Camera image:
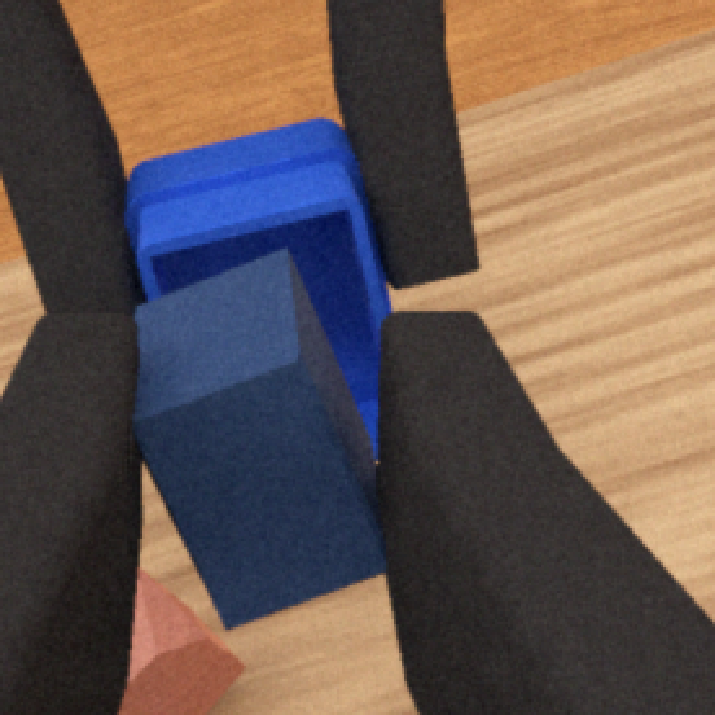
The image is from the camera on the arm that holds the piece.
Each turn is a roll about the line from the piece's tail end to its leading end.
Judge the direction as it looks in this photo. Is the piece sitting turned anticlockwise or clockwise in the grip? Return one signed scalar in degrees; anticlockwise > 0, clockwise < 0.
23
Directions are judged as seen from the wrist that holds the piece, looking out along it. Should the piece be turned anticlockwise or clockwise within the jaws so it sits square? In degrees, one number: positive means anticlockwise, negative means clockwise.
-23
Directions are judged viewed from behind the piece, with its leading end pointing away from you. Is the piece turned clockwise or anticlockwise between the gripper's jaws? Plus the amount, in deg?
anticlockwise, 23°
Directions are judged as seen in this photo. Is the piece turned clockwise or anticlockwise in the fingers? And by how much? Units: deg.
anticlockwise, 23°
